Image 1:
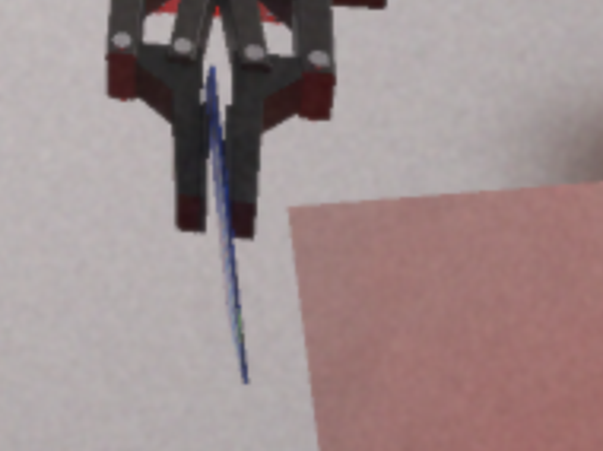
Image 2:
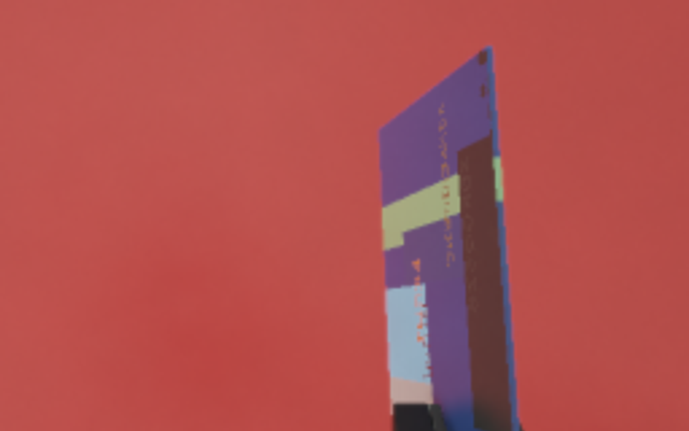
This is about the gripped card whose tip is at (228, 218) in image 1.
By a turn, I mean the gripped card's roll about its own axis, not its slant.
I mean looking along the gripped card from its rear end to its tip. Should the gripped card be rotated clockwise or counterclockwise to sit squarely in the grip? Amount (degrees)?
8° counterclockwise
